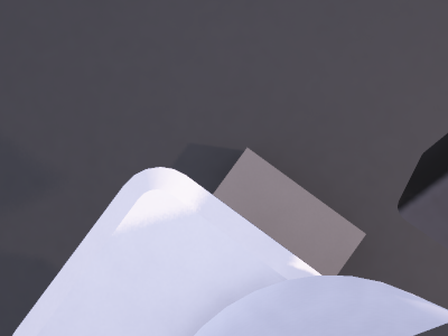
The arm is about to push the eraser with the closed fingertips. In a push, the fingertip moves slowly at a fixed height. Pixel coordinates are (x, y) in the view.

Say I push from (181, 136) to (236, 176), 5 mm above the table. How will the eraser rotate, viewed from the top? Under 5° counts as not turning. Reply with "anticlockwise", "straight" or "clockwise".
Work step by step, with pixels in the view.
In the view, it goes mostly right.
The center of mass is at (287, 214).
The push's line passes through the center of mass.
Pushing right, through the center of mass, slides it with almost no turn.
Answer: straight
